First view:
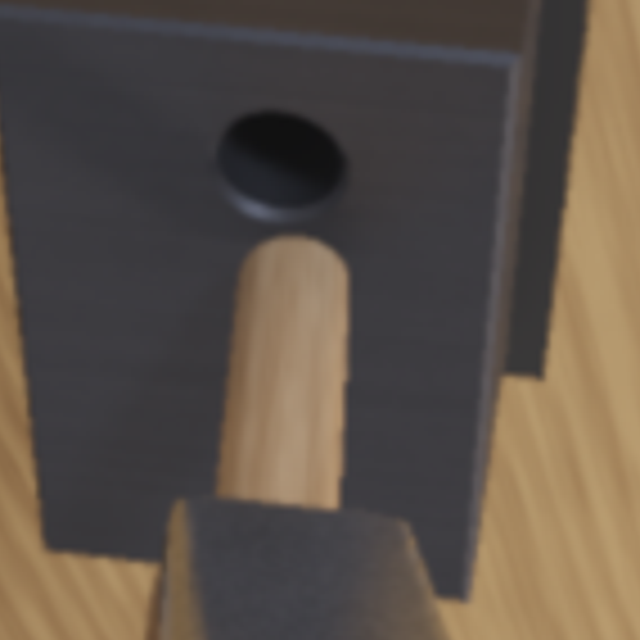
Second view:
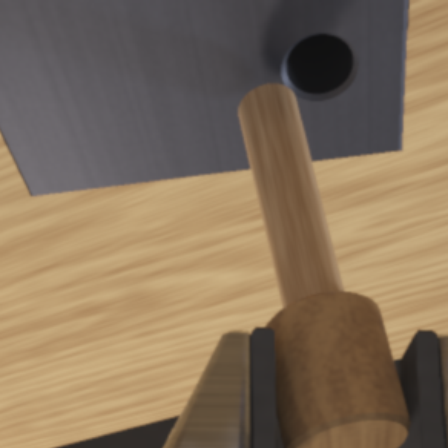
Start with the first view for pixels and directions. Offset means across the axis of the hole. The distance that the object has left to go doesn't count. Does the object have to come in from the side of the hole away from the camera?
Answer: Yes
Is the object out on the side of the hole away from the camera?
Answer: Yes
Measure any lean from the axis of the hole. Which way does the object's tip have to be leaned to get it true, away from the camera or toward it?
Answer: Toward
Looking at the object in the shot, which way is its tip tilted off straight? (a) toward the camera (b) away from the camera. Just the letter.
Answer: b
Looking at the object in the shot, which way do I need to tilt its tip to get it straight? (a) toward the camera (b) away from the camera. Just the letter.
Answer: a
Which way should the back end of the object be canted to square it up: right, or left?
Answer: It should be canted left.
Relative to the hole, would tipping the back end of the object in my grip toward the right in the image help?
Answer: No
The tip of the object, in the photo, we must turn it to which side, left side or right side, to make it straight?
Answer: right
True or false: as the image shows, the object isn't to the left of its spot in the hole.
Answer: True
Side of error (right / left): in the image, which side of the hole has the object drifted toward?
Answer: Right
